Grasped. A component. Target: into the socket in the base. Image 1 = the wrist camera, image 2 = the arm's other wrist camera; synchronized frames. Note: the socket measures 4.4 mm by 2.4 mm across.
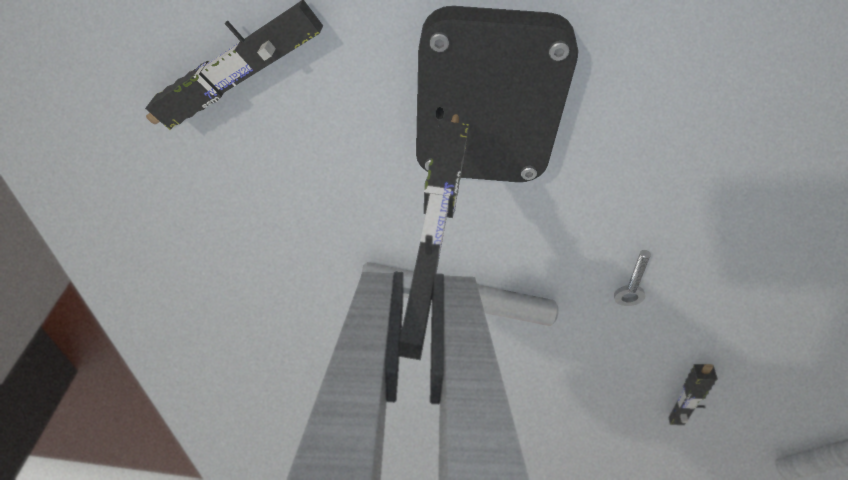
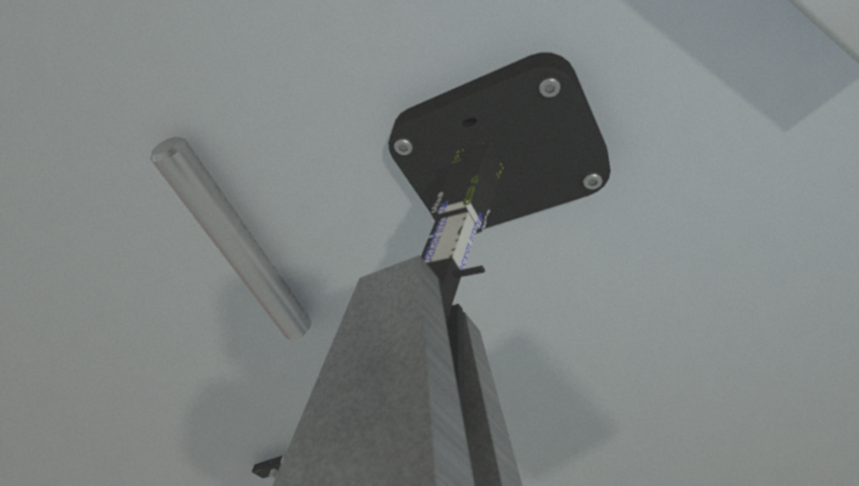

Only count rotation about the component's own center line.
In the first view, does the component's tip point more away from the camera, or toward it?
away

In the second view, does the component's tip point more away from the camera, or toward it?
away

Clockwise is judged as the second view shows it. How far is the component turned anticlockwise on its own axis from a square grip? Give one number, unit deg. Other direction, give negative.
0
